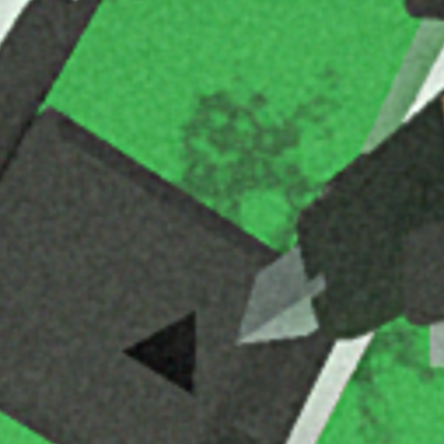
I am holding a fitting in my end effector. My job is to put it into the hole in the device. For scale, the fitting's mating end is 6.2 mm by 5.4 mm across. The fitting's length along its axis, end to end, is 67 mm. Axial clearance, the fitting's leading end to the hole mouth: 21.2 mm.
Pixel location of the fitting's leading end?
x=265, y=318
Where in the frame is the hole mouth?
x=170, y=352
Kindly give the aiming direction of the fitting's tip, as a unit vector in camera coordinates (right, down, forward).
[-0.37, 0.20, 0.91]
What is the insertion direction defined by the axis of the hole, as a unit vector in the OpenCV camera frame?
[-0.26, 0.01, 0.97]
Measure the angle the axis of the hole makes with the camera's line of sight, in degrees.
13°
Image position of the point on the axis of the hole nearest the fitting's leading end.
x=230, y=337
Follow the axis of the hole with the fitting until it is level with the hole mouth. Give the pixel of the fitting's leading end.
x=202, y=336
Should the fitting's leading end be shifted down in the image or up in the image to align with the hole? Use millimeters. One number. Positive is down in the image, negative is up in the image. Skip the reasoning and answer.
2
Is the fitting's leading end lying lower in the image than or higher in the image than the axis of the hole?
Higher
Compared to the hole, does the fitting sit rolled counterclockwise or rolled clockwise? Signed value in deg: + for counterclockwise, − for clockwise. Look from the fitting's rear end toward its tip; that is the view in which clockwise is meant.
40
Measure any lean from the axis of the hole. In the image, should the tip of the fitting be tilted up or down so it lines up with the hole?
up
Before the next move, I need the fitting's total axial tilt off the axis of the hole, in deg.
13°
